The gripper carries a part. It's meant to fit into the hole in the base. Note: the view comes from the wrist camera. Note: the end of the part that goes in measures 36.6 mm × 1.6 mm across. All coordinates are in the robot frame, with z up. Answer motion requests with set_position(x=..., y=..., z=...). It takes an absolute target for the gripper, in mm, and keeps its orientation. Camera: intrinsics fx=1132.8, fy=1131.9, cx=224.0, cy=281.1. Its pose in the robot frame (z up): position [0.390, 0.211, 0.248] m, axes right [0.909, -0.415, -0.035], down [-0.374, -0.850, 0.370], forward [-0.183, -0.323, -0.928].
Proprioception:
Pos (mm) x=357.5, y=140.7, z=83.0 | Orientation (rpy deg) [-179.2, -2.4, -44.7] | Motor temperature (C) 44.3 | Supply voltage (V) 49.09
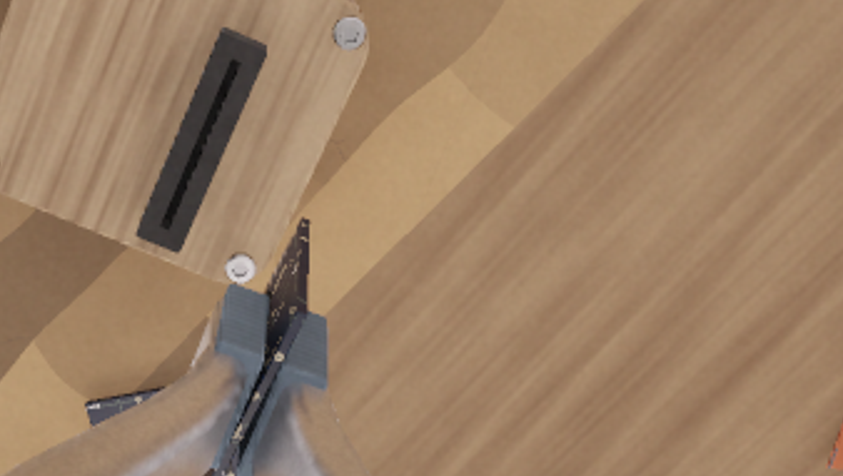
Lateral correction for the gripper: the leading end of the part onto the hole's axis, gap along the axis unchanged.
set_position(x=354.8, y=165.1, z=83.0)
